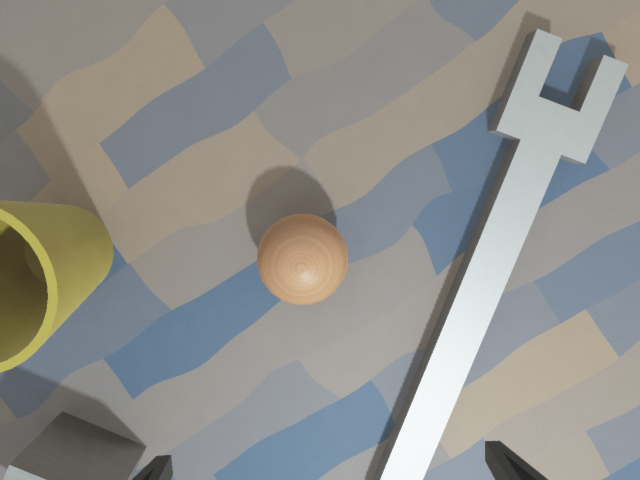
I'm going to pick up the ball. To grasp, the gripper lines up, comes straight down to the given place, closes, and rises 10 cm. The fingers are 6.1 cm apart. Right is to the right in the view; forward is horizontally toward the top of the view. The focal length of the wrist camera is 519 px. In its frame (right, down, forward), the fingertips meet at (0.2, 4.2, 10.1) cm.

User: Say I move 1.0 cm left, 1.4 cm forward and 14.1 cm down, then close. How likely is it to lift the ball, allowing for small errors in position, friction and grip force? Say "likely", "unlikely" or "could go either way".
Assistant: likely

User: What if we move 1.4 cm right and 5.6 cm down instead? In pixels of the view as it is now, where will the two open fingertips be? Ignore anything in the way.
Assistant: (270, 355) and (472, 346)

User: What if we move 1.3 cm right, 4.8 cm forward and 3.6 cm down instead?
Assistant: (257, 202) and (501, 191)

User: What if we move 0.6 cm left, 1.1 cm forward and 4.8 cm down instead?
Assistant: (194, 330) and (410, 321)
